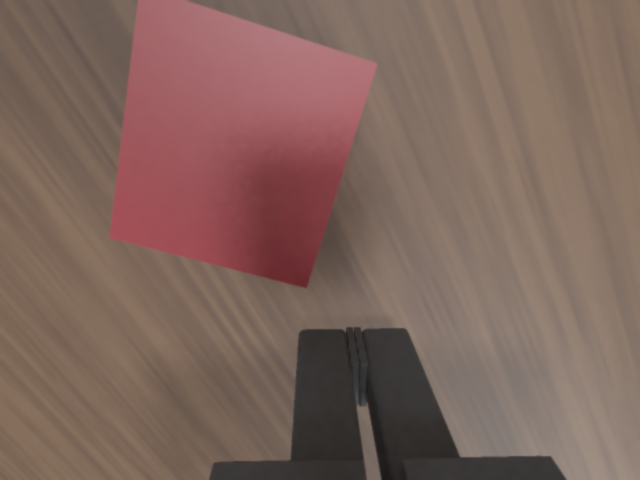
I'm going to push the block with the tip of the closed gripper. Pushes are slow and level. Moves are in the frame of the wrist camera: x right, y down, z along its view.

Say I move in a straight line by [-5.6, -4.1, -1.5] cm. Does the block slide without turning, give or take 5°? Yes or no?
No

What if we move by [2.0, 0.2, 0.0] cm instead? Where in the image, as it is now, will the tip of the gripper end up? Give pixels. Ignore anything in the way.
[425, 352]

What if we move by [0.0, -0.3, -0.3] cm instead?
[353, 337]

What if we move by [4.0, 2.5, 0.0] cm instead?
[498, 438]

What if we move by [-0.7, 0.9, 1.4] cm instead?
[325, 362]
